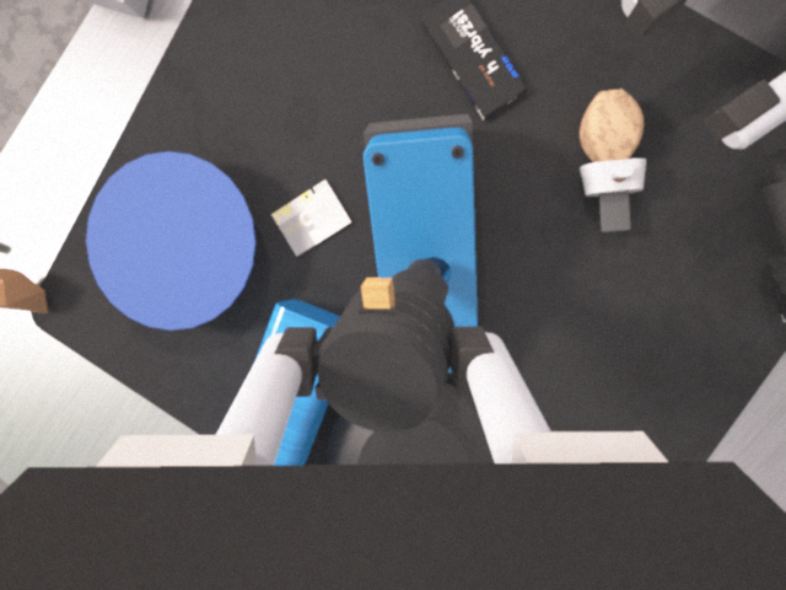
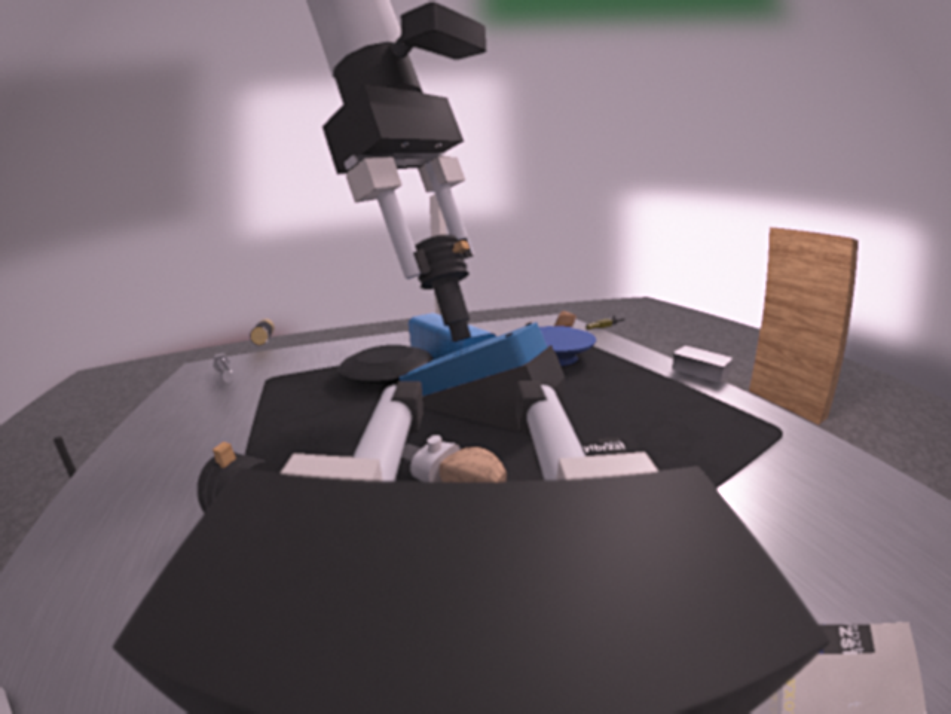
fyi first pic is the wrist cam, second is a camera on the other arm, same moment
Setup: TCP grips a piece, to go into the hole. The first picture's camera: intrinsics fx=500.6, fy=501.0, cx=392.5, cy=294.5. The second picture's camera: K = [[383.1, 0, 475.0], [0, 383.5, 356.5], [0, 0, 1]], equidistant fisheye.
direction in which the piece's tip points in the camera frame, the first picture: [0.24, -0.45, 0.86]

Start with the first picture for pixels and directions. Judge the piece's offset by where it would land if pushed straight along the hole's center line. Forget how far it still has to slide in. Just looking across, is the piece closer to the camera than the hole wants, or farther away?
closer

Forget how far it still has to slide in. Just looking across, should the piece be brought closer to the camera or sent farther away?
farther away
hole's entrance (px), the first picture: (433, 273)

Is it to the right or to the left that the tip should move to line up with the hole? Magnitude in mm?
right, 3.8 mm

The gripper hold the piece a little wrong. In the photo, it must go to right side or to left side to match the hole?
Right side
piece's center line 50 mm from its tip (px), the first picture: (394, 342)

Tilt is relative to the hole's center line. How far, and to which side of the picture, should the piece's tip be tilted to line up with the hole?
10° to the left

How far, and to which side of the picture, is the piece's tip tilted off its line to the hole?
10° to the right
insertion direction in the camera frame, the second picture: [0.39, 0.92, 0.08]
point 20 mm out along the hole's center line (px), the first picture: (433, 296)
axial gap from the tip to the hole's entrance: 7.6 mm
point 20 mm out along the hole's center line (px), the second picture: (448, 325)
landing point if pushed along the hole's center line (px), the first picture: (424, 266)
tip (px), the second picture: (462, 339)
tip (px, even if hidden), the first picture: (423, 274)
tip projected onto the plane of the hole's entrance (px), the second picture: (466, 349)
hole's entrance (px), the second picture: (459, 352)
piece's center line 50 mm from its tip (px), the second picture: (442, 271)

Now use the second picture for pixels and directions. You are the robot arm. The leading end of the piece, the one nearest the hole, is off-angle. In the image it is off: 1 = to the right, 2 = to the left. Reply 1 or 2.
2

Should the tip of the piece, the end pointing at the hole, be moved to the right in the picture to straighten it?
Yes

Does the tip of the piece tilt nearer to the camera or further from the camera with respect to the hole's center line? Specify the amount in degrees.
nearer, 7°
